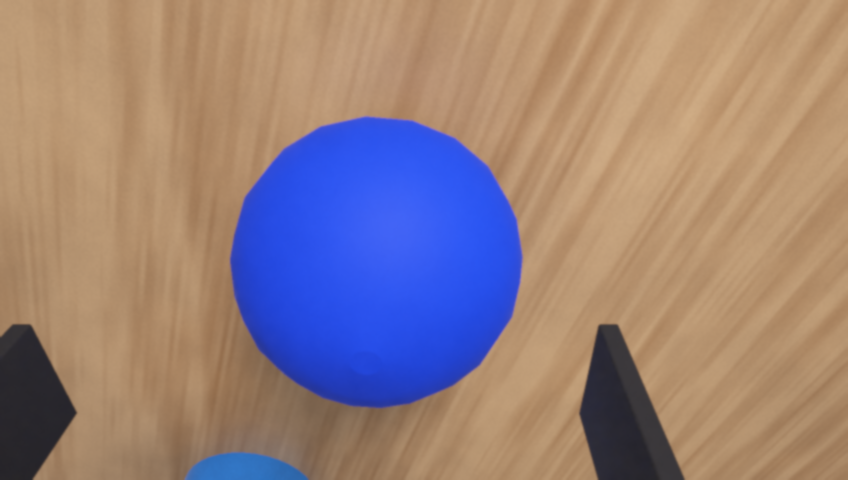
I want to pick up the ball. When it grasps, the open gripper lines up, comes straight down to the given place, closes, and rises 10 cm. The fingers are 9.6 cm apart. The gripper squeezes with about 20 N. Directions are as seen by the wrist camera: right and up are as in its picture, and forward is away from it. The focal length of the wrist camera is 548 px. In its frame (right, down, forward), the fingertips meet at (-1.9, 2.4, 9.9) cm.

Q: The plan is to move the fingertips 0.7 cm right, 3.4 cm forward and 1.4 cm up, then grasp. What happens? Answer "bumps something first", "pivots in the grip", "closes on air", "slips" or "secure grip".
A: secure grip
